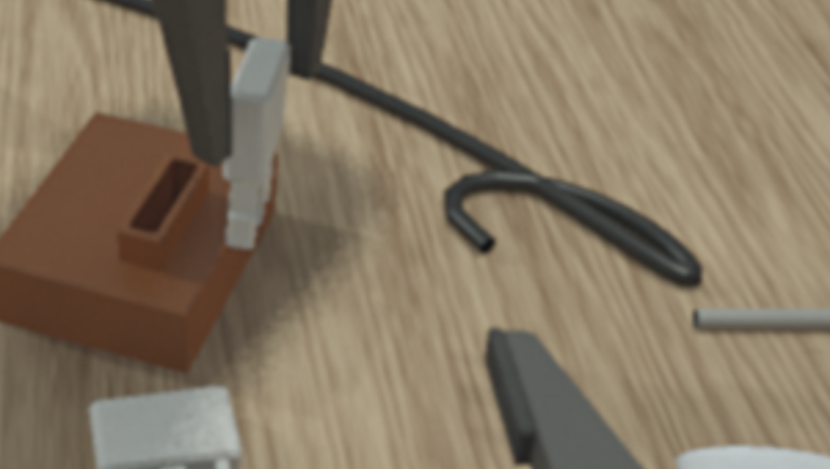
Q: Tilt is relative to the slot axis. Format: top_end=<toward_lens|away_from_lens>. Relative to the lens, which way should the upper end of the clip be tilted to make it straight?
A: top_end=toward_lens
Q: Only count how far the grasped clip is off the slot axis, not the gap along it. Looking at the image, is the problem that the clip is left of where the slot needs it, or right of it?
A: It's right of it.
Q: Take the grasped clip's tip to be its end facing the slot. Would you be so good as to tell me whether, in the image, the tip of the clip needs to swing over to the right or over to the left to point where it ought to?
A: It needs to swing 3° over to the right.
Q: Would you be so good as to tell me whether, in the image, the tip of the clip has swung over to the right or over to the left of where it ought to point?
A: It has swung 3° over to the left.
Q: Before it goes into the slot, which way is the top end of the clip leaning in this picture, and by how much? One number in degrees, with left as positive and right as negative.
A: -3°
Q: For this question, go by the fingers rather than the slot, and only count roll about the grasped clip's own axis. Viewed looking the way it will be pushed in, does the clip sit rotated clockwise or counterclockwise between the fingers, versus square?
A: counterclockwise
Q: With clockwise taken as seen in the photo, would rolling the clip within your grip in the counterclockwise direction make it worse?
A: Yes
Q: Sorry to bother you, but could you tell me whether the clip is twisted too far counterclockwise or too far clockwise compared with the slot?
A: Counterclockwise
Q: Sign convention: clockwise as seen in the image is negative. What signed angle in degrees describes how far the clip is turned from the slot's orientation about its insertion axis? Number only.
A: 9
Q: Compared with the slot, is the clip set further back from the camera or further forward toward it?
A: Further forward
